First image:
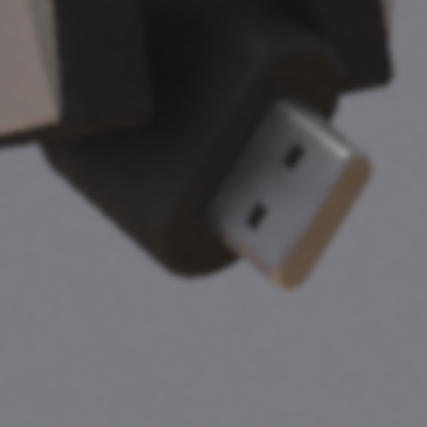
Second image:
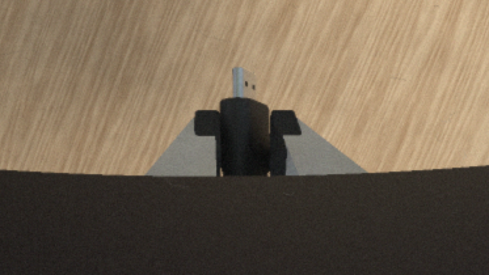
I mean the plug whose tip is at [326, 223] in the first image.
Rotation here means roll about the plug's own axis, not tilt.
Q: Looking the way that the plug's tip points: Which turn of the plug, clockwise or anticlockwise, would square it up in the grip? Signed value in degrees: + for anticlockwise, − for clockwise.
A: -29
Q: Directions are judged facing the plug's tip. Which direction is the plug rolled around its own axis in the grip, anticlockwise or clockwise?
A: clockwise
